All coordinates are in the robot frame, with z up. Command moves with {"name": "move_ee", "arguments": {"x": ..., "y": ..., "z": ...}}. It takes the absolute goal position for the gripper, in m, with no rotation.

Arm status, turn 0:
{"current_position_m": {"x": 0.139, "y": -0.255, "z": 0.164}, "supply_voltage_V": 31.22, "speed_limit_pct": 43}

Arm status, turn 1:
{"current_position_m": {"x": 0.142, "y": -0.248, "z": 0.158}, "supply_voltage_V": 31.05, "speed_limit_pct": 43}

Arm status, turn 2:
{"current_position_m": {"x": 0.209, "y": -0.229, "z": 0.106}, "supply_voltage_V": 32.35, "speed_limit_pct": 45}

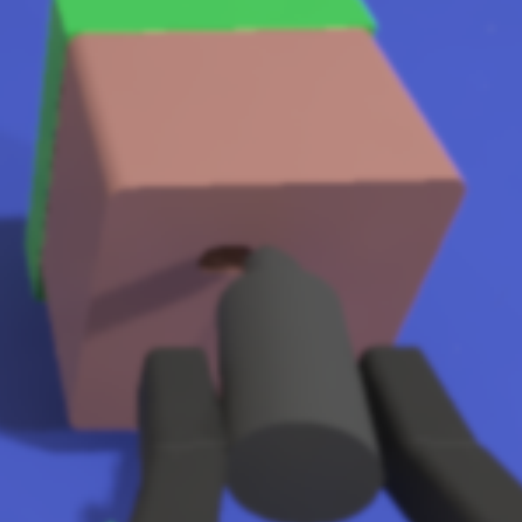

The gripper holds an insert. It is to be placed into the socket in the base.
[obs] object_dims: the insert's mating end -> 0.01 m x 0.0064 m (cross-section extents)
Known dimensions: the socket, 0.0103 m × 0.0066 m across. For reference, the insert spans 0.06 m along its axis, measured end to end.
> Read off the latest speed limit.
45%
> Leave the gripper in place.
{"name": "move_ee", "arguments": {"x": 0.209, "y": -0.229, "z": 0.106}}
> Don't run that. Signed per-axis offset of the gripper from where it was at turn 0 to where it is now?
{"x": 0.070, "y": 0.026, "z": -0.058}
